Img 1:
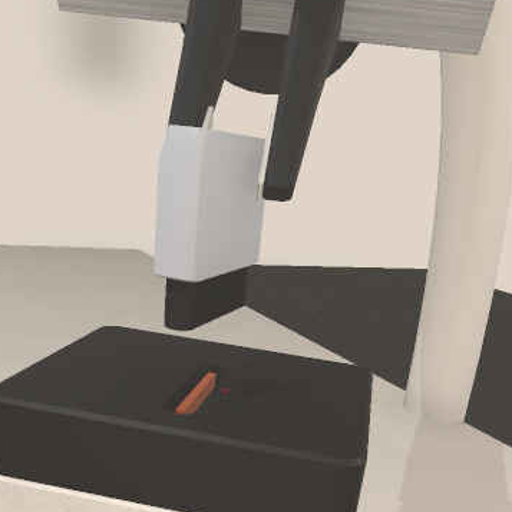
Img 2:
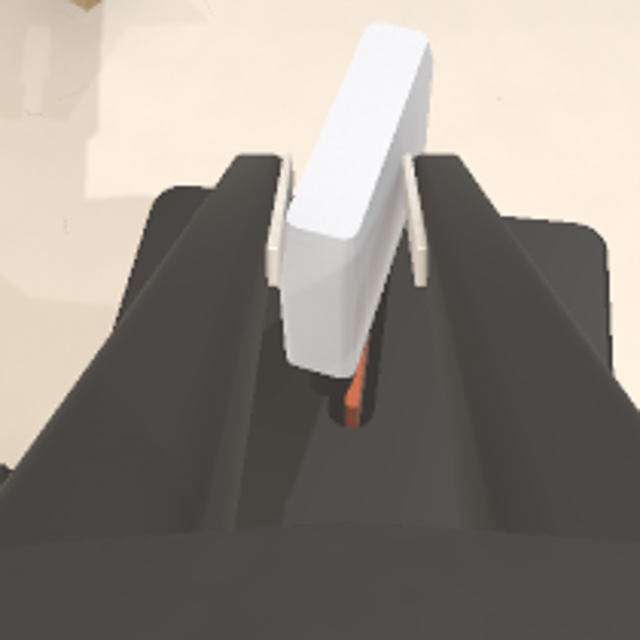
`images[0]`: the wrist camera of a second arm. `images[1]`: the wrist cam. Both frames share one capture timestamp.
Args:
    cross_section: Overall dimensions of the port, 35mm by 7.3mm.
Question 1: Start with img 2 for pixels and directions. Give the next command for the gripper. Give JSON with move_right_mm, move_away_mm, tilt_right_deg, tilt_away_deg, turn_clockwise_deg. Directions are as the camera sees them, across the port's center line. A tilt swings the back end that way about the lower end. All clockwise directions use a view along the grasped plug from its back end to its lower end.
{"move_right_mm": 0.4, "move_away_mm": 3.9, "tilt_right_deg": 0, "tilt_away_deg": 0, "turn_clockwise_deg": -10}

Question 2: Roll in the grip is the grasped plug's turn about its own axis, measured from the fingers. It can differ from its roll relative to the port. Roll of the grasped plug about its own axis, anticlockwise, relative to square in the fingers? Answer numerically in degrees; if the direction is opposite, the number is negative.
-17
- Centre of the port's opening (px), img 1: (197, 387)
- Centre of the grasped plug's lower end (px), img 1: (207, 315)
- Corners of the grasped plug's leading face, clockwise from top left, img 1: (159, 327), (224, 300), (247, 305), (187, 332)
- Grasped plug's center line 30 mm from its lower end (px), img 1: (218, 177)
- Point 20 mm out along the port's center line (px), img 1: (204, 303)
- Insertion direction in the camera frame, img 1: [-0.11, 0.92, 0.38]
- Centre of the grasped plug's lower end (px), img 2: (359, 293)
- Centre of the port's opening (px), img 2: (361, 326)
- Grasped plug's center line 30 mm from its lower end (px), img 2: (361, 167)
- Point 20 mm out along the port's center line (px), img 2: (362, 258)
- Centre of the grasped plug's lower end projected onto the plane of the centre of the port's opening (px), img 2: (359, 347)
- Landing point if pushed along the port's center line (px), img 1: (201, 381)
